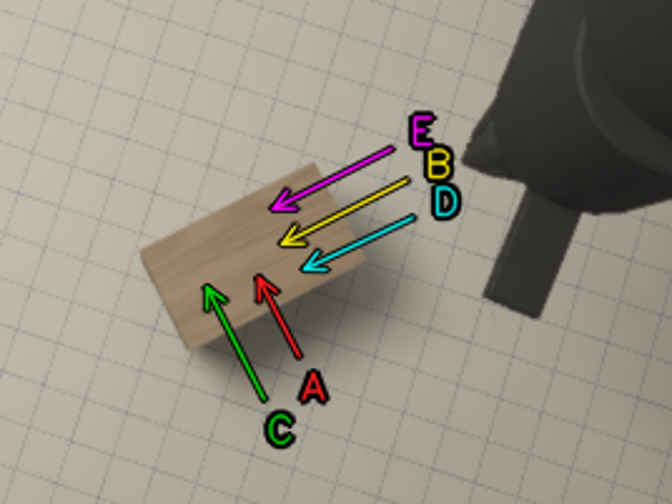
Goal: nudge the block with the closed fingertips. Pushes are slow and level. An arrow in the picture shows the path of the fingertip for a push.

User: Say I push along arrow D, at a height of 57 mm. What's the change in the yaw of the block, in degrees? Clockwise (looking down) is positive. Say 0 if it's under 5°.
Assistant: 15
